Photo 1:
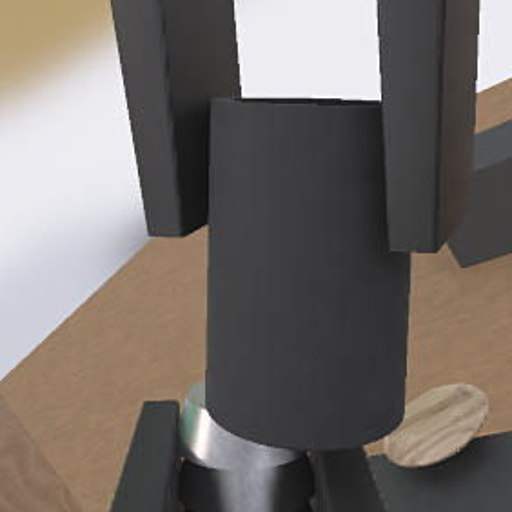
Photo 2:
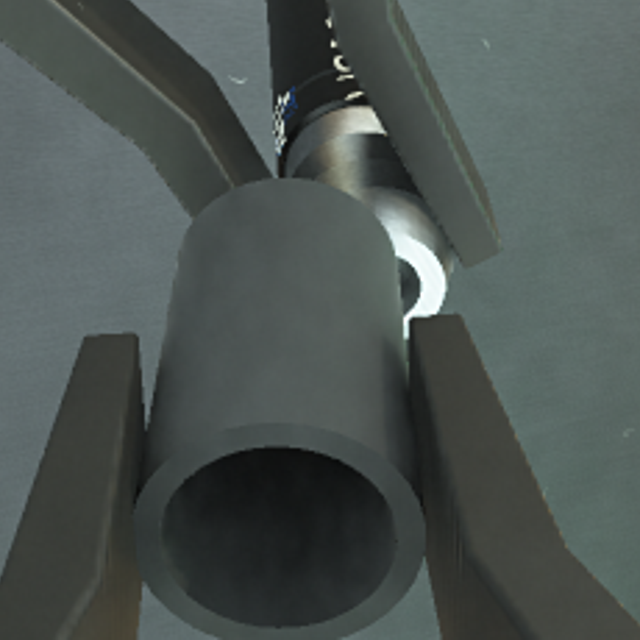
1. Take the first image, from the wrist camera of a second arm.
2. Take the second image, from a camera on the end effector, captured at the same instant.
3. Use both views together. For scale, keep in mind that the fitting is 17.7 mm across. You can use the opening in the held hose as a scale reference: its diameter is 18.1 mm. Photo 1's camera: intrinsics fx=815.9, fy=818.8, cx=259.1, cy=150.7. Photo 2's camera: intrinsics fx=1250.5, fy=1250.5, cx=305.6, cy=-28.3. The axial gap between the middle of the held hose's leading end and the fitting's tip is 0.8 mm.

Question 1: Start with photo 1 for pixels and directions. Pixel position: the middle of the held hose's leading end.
(304, 406)

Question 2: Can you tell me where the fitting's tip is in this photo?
(243, 391)

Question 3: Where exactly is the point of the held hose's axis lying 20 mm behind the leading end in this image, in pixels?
(309, 232)

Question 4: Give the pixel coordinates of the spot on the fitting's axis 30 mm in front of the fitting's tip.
(236, 147)

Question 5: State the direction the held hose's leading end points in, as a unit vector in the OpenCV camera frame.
[-0.02, 0.99, 0.10]

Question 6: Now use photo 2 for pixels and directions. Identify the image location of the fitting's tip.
(378, 289)

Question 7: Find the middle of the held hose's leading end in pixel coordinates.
(287, 272)

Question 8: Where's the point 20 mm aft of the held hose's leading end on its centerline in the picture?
(282, 408)

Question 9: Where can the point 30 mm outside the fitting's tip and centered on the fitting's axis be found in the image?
(418, 511)

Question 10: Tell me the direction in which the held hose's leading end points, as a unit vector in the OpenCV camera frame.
[0.01, -0.37, 0.93]

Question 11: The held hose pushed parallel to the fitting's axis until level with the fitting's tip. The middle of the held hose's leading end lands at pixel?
(286, 267)

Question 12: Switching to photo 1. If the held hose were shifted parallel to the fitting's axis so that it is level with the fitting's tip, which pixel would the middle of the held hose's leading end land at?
(304, 413)

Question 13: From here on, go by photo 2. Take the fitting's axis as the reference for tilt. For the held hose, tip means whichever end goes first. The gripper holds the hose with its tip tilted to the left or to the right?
The tip is tilted to the right.

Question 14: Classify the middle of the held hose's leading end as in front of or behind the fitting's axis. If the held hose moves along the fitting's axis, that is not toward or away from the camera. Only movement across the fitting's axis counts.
in front

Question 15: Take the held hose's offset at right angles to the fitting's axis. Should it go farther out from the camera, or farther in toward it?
Farther out from the camera, 4 mm.

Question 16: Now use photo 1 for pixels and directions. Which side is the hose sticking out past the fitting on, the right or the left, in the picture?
right
